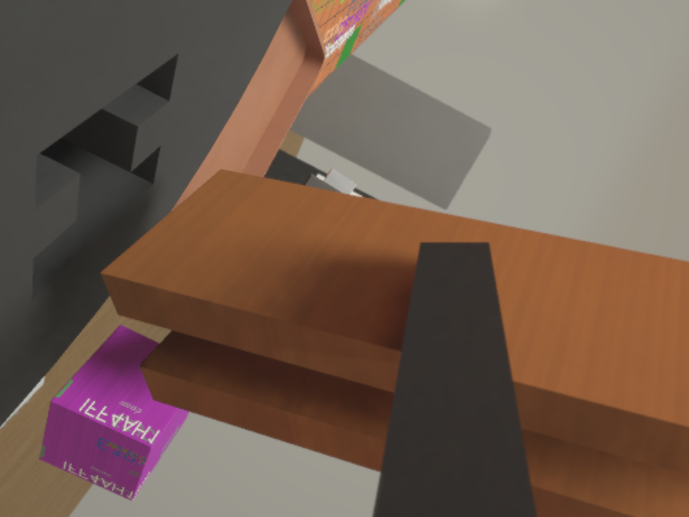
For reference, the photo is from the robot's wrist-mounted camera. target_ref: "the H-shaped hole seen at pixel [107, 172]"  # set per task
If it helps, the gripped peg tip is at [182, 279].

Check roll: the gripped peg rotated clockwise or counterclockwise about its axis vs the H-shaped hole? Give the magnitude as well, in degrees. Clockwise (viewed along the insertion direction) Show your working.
Across its tip, its midline runs from [128, 334] to [227, 234]
Matched to the H-shaped hole, that would run from [128, 334] to [227, 234]
So it's rolled about 0°
=> 0°

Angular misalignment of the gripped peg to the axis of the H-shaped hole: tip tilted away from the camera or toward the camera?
Away

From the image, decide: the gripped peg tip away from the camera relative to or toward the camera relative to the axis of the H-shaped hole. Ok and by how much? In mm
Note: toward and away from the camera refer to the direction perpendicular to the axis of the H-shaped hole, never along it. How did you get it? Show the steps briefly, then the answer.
Tip at [182, 279], H-shaped hole at [107, 172]
Gap along the axis ≈ 15.3 mm
Pushed straight in, it lands at [104, 241]
Its miss has a component of 35.5 px away from the camera
Scale that way ≈ 2.14 px/mm
Offset = 35.5 / 2.14 = 16.6 mm
=> Away, 16.6 mm

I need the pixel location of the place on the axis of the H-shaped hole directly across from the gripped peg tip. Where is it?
[195, 216]
